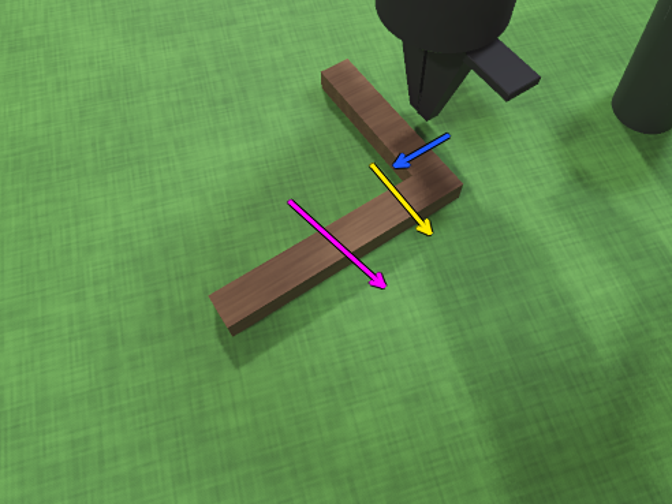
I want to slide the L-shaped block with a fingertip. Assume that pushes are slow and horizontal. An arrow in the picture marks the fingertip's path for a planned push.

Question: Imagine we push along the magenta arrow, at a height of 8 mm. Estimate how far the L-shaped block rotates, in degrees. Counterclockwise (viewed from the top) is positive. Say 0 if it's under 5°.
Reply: 28
